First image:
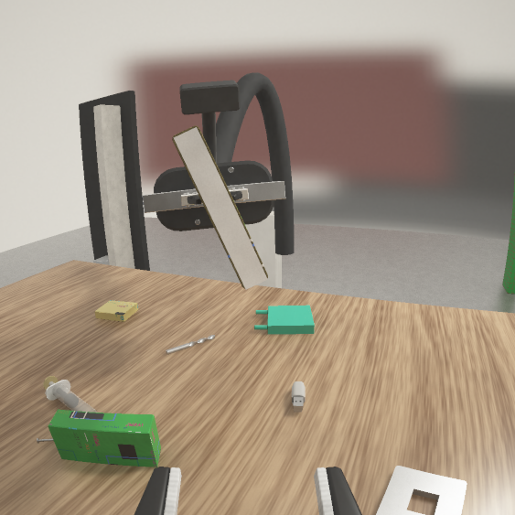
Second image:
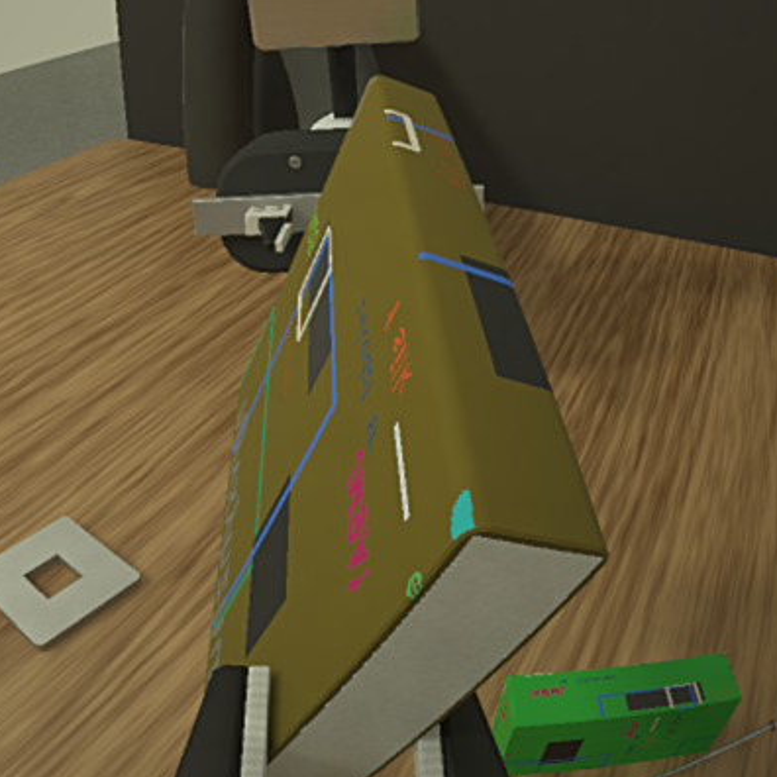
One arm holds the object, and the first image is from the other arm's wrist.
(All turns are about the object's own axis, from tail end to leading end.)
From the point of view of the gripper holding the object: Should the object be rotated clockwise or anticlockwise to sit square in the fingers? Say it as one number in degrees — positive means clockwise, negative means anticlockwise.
-20

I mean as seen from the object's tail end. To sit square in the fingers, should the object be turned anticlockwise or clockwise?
Anticlockwise

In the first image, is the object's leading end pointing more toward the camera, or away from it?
Toward
